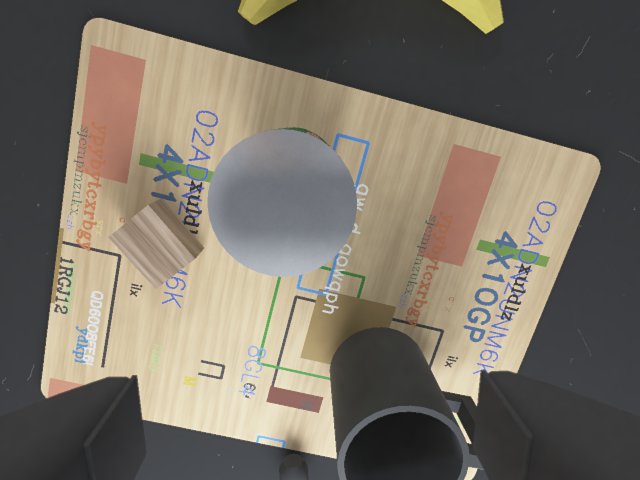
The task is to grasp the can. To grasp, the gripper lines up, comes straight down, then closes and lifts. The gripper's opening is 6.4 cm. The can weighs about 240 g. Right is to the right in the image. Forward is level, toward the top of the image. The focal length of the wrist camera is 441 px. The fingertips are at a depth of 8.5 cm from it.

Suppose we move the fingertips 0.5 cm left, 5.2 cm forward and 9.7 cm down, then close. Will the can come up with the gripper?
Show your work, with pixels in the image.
Open fingertips: [208, 128] and [379, 128]
Their height above the table: 11.8 cm
Way in: clear.
The fingers overlap it by 1.6 cm from their tips.
They meet a corner or a slope.
That's too steep for friction to hold.
Answer: No
